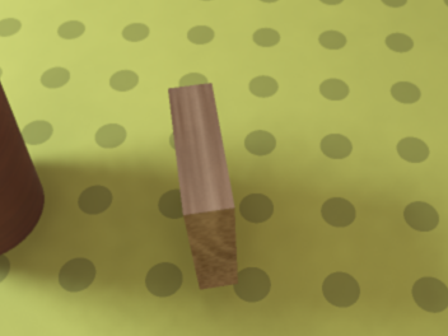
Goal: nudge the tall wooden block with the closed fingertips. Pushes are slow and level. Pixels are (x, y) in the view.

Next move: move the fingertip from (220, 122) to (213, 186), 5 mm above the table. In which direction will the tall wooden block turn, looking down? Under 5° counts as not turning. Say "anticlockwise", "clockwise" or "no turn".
no turn
